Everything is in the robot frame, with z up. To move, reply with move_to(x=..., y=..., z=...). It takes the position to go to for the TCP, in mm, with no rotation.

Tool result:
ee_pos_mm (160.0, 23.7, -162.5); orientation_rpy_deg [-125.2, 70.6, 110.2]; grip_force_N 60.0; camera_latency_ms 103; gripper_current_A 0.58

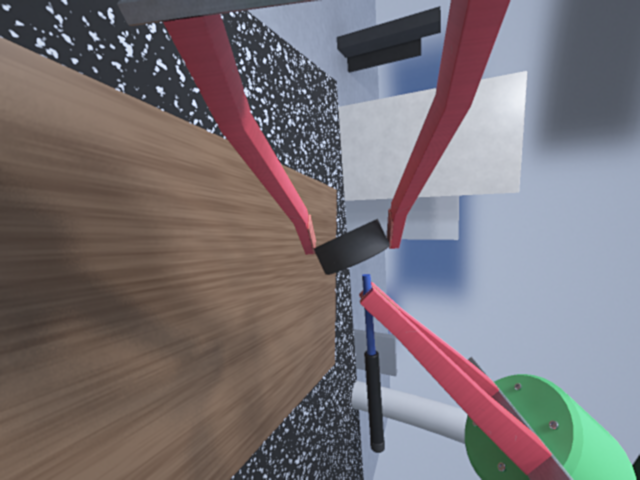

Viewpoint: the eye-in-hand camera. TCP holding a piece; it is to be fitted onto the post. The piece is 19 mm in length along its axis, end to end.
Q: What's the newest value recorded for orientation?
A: [-125.2, 70.6, 110.2]
